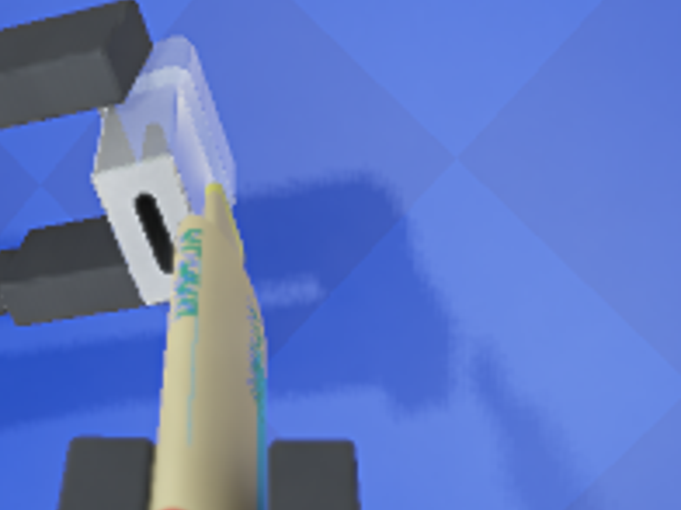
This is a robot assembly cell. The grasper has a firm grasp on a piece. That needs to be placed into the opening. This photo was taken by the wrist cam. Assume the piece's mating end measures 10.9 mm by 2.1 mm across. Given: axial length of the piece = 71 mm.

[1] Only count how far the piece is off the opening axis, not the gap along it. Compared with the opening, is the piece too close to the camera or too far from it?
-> Too close
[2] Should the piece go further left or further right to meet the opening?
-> left
